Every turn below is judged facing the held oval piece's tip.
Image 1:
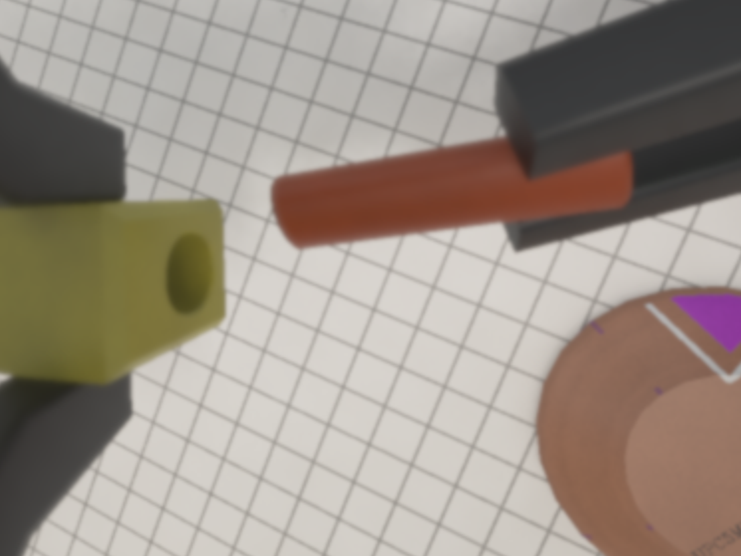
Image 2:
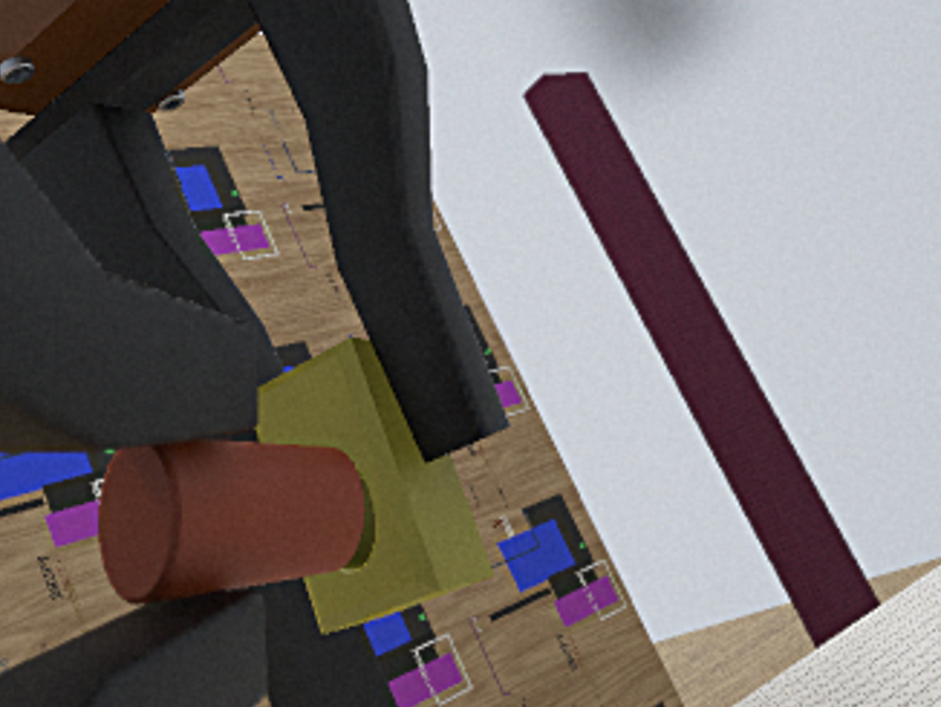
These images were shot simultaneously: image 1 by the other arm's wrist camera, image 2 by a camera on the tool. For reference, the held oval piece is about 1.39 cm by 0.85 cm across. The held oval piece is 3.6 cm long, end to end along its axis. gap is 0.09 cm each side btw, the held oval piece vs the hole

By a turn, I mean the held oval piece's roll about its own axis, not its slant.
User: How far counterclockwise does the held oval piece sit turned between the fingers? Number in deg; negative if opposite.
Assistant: 1
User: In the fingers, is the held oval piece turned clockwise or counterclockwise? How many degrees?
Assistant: counterclockwise, 1°
